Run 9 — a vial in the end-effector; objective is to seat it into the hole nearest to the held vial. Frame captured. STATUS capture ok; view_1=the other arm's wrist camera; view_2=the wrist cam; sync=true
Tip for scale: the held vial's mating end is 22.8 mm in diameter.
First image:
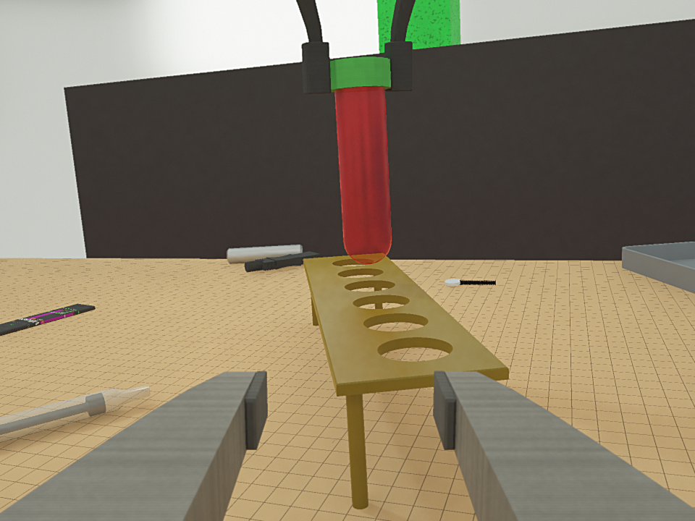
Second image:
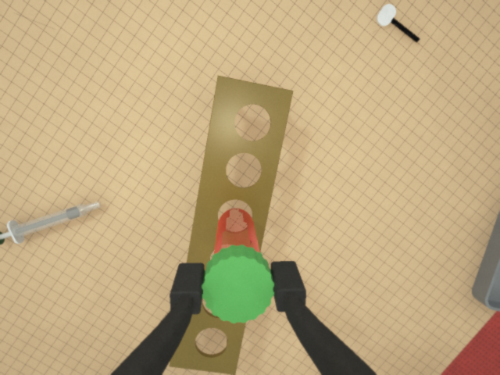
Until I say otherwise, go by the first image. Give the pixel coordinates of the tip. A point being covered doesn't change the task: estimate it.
(368, 263)
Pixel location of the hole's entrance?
(369, 285)
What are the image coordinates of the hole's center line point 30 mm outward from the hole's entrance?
(366, 223)
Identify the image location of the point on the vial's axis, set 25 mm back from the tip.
(366, 211)
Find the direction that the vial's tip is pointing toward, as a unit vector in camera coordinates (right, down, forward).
[0.06, 0.98, 0.18]
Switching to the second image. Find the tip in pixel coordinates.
(235, 220)
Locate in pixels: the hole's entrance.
(235, 216)
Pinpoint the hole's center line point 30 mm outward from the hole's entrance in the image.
(235, 230)
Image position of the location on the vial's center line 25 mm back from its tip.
(236, 233)
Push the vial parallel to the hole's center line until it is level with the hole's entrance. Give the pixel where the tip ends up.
(235, 216)
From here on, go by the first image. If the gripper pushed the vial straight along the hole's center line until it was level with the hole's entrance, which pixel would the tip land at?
(369, 285)
